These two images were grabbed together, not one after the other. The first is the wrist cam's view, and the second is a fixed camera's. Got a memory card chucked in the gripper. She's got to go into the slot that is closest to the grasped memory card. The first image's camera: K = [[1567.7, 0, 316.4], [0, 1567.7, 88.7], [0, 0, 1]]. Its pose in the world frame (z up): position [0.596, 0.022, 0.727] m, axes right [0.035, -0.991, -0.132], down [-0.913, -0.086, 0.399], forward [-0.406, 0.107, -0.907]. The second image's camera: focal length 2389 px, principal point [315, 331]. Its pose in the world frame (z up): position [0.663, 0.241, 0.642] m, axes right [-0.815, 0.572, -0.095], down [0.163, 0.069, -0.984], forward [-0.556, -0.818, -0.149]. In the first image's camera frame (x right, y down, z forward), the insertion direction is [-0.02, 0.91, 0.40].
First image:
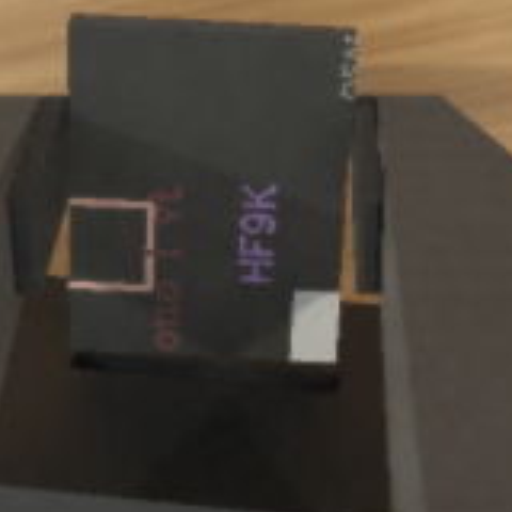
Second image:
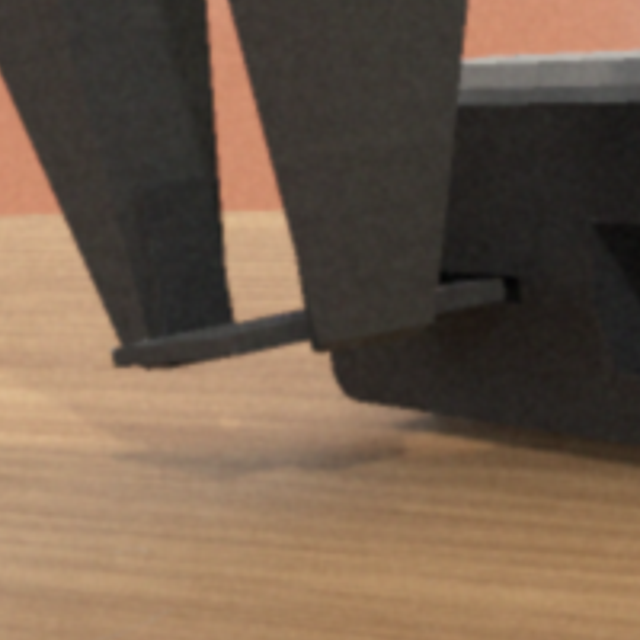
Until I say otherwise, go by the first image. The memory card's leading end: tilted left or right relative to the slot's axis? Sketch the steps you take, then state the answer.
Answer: Leading end at [203, 351]
30 mm back along its center line: [213, 46]
If it were straight, that would be at [200, 47]
The difference has a component of 12.5 px right
At about 12.0 px/mm, that's 12.5 / 12.0 = 1.0 mm
Its tail end leans asin(1.0 / 30) = 2° that way, so its leading end points left
Answer: left
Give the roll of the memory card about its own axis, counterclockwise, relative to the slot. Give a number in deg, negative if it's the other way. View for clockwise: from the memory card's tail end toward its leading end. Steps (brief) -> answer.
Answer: Across its leading end, its midline runs from [71, 345] to [334, 357]
Matched to the slot, that would run from [75, 336] to [333, 367]
So it's rolled about 8° counterclockwise
Answer: 8
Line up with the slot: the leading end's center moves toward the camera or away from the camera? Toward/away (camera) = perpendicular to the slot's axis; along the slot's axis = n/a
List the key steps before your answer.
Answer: The first image: leading end at [203, 351], slot at [204, 371]
The second image: leading end at [434, 296], slot at [442, 284]
Let g be the gap along the axis, d the offset away from the first image's camera, and s the offset to the right in the first image
s ≈ -0.1 mm
In the first image it looks 1.8 mm out along the axis: 0.83 g + 0.56 d = 1.8
In the second image it looks 1.1 mm across the axis (down is positive): 1.0 d + 0.03 s = 1.1
Solving: g = 1.4 mm, d = 1.1 mm
Answer: toward
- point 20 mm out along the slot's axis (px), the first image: [202, 175]
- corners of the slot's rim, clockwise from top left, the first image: [76, 350], [341, 375], [337, 393], [68, 367]
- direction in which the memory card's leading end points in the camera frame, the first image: [-0.06, 0.92, 0.39]
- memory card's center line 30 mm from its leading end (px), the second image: [187, 349]
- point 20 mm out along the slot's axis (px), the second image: [285, 314]
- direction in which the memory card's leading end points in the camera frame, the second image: [0.82, -0.18, 0.54]
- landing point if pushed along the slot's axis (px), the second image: [445, 294]
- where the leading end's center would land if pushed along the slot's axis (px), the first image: [203, 364]
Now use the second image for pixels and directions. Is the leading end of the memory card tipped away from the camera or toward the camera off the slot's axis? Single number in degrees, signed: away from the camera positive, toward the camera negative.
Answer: -2
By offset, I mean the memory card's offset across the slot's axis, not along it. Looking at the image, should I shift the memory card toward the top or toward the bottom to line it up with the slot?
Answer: Shift it toward the top of the image.
